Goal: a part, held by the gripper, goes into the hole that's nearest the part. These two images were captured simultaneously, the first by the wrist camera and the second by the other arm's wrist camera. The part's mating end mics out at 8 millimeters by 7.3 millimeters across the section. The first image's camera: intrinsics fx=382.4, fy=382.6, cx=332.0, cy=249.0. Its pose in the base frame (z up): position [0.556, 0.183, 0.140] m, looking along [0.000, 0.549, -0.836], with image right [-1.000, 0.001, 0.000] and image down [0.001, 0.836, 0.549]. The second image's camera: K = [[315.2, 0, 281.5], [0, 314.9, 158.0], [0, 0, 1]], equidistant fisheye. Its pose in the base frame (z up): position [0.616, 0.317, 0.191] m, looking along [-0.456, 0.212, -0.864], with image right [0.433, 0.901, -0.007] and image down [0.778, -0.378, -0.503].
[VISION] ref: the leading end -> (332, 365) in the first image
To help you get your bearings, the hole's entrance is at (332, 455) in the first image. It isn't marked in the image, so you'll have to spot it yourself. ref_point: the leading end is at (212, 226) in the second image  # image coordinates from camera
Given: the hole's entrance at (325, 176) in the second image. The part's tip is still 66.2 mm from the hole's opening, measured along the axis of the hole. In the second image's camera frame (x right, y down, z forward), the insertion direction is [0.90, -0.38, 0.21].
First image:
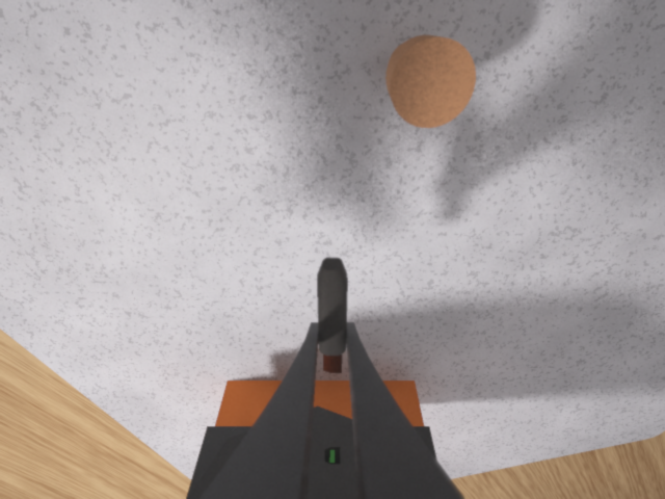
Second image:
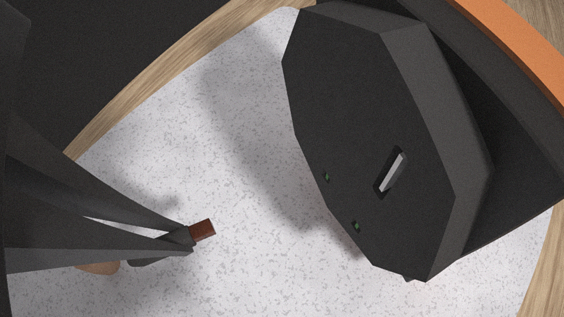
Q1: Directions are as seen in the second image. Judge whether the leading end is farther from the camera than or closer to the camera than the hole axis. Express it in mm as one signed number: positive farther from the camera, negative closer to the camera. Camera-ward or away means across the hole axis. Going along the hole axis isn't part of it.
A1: 0

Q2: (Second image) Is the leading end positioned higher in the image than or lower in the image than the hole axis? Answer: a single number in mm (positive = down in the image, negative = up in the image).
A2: 0
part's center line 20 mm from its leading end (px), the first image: (332, 329)
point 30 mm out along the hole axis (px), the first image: (332, 419)
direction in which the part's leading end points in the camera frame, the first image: [0.00, 0.84, 0.55]
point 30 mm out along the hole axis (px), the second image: (276, 199)
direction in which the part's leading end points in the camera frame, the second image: [0.90, -0.38, 0.21]
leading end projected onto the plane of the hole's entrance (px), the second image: (325, 176)
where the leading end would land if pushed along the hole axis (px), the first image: (332, 455)
